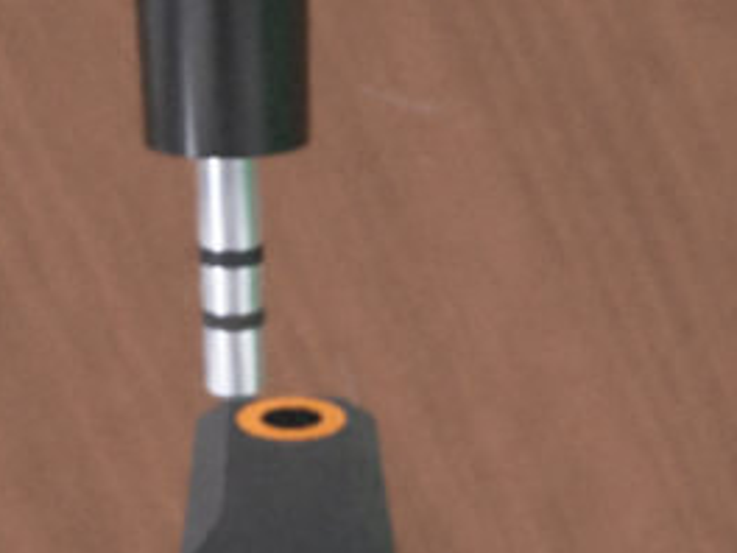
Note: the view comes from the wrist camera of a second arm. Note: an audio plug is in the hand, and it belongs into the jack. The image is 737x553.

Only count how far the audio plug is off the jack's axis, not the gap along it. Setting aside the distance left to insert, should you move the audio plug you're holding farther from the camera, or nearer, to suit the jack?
Farther

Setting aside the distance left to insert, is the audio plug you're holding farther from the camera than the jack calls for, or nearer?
Nearer

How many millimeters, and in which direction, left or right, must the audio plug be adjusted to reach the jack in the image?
3.3 mm, right

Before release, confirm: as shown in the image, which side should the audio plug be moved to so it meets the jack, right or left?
Right

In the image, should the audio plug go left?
No
